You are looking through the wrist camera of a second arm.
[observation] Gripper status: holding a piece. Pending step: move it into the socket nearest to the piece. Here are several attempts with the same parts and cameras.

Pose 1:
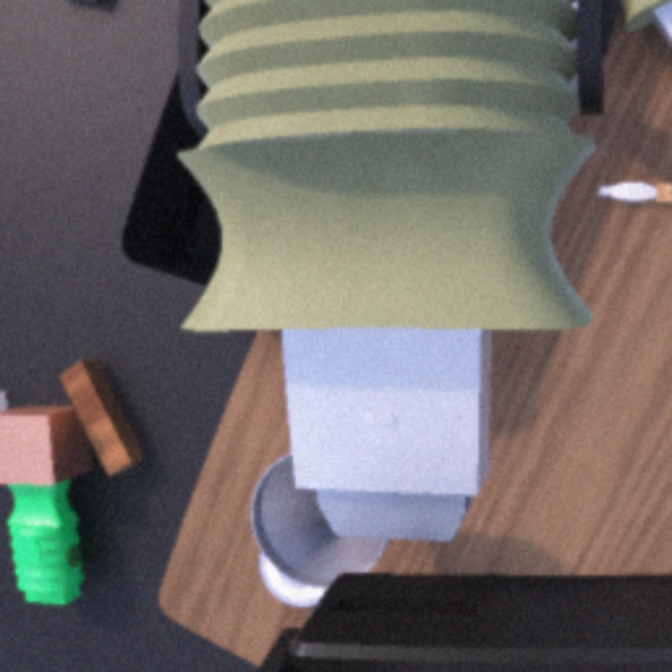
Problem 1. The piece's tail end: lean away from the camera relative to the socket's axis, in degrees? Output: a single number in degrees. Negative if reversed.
-1
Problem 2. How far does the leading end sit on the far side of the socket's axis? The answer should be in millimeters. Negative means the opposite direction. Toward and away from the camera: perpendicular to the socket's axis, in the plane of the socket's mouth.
-4.0
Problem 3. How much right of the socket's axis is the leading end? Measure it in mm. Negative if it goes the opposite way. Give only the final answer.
-0.9
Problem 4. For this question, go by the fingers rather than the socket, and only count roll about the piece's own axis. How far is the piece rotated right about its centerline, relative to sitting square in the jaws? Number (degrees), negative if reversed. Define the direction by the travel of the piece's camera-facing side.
0

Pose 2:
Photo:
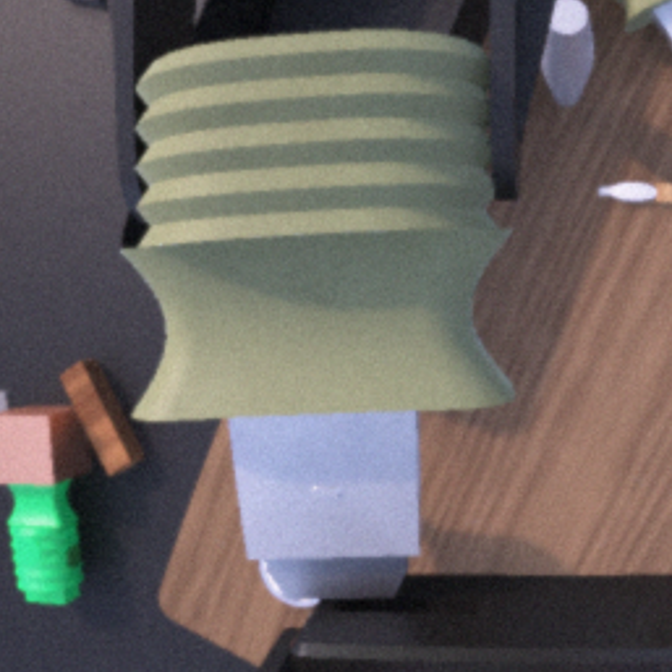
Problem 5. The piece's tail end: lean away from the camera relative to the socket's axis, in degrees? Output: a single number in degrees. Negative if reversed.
0
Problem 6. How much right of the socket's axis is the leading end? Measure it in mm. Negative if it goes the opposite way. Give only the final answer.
-9.7
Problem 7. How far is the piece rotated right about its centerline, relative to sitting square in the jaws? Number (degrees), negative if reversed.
7

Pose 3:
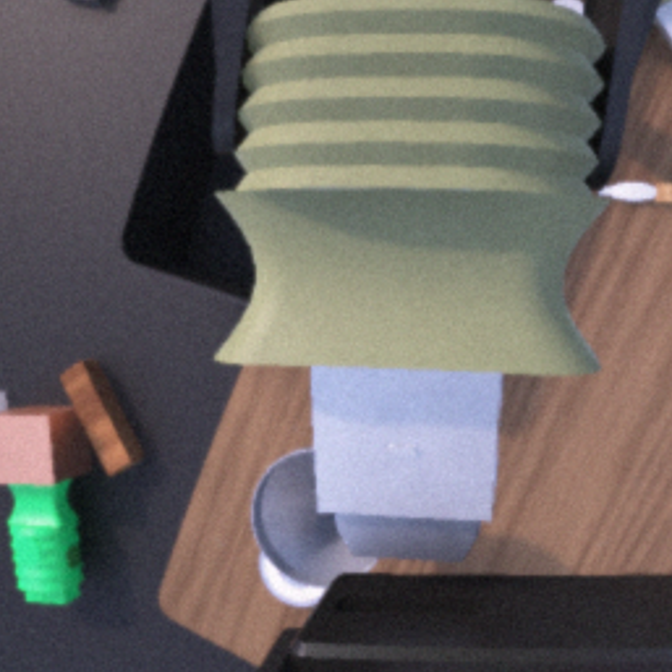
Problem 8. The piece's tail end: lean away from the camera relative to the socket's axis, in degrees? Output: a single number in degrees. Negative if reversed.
-1
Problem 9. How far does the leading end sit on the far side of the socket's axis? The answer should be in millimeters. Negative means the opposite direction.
2.9
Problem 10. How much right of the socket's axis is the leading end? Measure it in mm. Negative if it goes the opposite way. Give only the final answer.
0.8
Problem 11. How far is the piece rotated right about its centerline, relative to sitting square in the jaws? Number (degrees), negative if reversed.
-15

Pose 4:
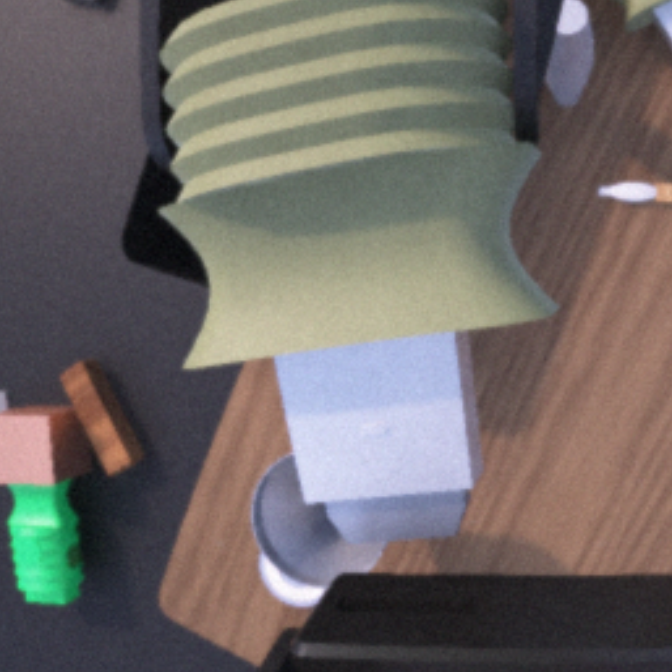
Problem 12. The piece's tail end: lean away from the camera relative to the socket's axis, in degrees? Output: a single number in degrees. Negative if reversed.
2
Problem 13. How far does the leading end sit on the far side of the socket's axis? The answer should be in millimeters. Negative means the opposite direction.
3.1
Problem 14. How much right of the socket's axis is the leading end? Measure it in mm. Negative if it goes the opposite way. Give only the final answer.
0.3
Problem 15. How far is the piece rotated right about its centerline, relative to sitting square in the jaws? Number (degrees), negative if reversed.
-4

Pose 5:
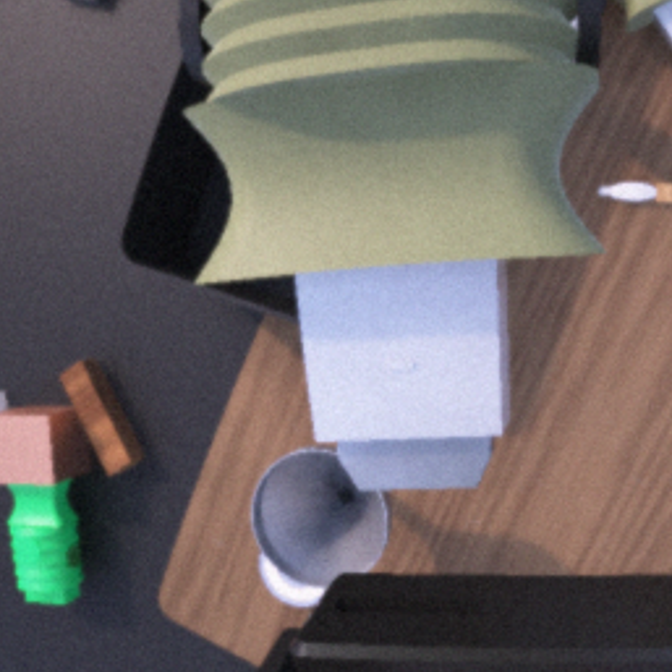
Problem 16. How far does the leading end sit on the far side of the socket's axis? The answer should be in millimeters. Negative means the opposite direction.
-4.2
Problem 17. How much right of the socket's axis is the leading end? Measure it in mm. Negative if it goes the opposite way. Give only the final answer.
2.9
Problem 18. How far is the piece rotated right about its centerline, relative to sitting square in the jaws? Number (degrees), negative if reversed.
-3

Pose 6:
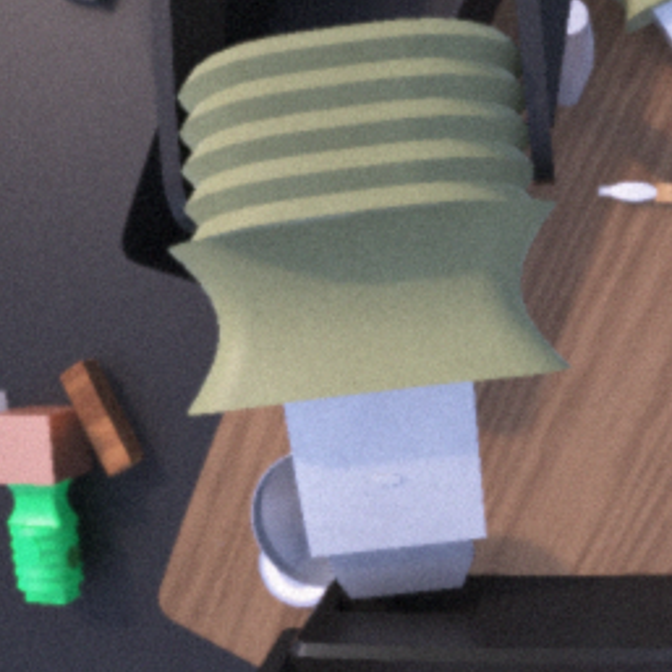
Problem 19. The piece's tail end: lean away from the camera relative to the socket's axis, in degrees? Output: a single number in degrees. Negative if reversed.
6
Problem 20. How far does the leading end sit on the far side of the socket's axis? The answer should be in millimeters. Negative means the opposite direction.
-0.3
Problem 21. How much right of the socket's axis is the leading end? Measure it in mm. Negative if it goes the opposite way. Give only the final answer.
0.2
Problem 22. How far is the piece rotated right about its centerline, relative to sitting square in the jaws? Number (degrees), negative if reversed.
7

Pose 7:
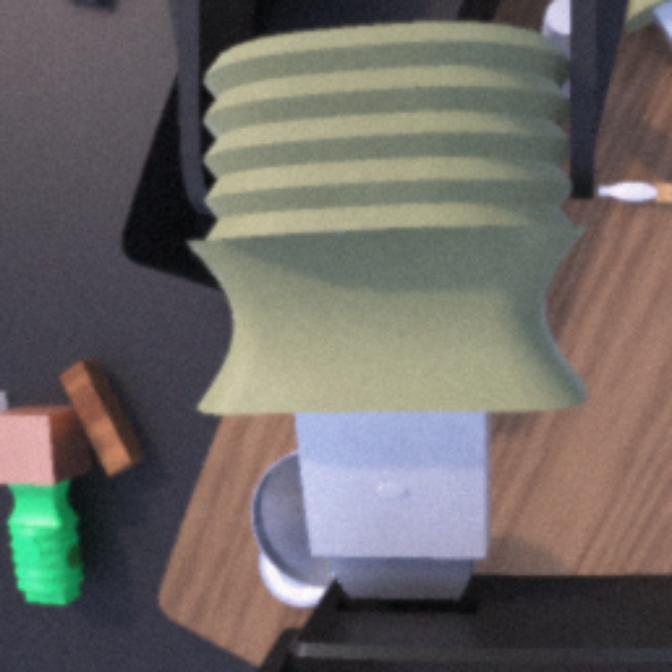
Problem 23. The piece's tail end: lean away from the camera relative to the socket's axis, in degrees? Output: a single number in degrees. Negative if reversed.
0
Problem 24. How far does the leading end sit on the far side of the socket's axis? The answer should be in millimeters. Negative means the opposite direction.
0.0
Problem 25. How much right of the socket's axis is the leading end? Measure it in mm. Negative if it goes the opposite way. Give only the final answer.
0.0
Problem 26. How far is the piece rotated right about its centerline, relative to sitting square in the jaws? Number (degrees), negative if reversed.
0

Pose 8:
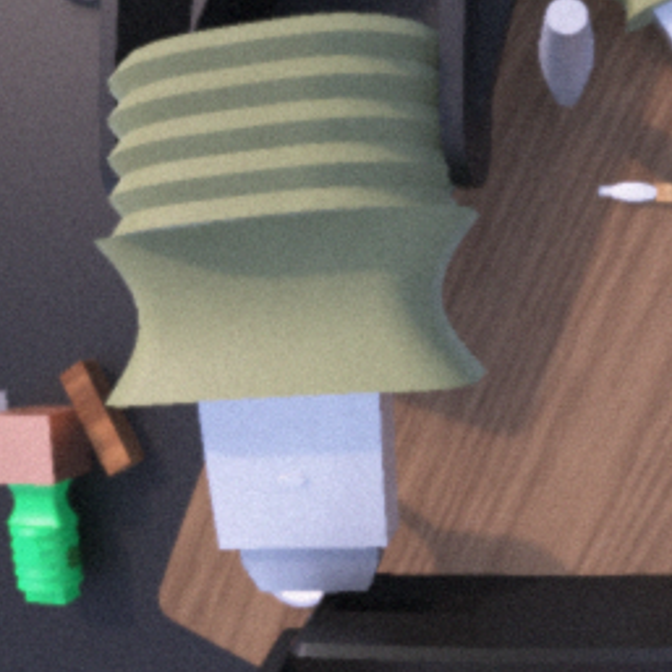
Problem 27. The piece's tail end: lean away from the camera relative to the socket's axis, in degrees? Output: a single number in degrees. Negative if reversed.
3
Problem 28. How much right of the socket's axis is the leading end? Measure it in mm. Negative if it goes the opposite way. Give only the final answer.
-13.3
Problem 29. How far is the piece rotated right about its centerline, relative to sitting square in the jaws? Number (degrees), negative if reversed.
8
